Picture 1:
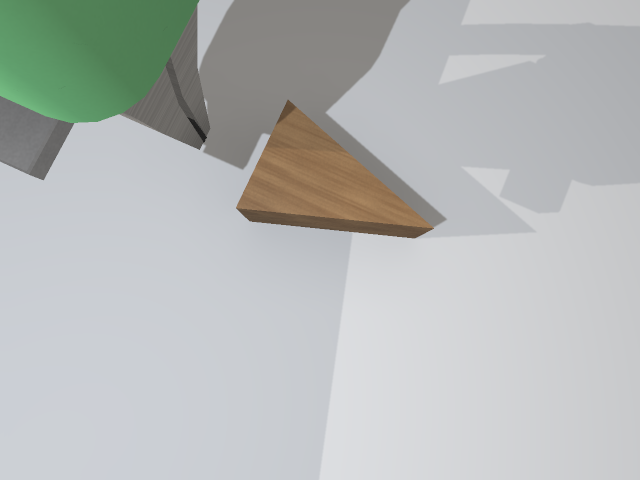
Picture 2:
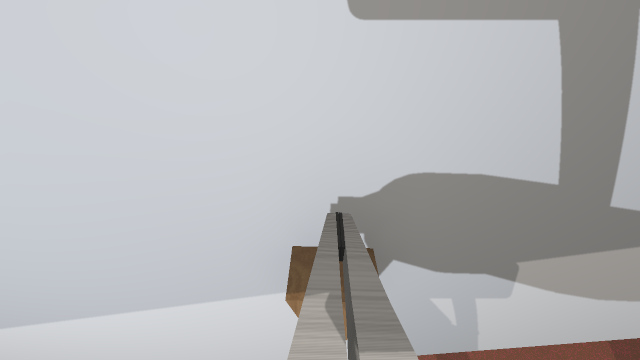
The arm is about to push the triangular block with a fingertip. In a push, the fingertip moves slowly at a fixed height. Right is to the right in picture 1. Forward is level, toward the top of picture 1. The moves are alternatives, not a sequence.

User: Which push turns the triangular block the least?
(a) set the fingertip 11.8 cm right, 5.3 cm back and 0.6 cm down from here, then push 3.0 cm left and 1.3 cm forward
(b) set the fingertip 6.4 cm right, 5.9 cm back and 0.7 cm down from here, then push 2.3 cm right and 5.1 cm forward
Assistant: (a)

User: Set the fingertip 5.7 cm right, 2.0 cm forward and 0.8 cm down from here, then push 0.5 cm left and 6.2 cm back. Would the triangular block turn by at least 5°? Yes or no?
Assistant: Yes

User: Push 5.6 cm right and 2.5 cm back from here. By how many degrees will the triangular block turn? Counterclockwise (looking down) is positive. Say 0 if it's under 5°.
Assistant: 0

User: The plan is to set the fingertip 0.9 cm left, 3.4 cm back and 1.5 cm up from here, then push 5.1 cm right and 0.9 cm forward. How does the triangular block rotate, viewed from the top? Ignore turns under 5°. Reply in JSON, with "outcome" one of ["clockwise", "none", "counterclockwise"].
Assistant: {"outcome": "none"}

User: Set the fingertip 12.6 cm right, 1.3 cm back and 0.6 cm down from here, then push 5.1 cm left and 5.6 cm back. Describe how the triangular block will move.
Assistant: It slides, and turns clockwise by about 45° (seen from above).

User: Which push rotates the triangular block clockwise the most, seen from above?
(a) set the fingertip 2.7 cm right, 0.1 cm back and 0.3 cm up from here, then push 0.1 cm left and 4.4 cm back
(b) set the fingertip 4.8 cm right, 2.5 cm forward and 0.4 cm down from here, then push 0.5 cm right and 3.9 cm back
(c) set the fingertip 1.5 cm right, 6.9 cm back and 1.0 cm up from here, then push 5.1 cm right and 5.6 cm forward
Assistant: (c)
